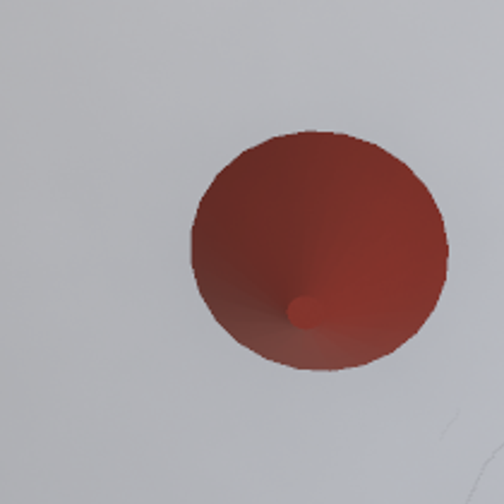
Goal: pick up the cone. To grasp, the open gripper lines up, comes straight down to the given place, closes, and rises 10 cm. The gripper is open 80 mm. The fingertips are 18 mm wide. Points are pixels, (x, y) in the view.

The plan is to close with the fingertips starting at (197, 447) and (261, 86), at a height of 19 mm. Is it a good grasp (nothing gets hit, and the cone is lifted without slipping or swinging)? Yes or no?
No
